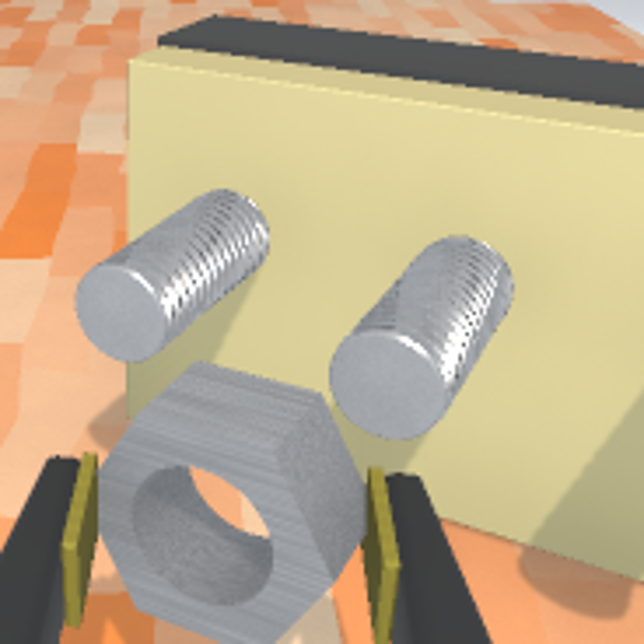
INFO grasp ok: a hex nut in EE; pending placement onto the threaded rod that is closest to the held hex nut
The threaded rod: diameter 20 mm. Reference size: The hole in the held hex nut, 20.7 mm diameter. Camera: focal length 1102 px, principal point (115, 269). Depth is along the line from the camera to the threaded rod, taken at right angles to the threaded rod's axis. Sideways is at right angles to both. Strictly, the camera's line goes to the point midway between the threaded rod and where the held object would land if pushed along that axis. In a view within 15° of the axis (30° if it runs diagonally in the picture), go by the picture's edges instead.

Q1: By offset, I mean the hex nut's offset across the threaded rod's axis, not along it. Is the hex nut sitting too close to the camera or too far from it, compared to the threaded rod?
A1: Too far
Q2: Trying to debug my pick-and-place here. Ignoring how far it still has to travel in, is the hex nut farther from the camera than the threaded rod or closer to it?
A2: Farther
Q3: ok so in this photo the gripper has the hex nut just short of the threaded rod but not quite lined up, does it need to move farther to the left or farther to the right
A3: farther to the right
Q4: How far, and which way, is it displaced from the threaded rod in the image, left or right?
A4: 7.5 mm left
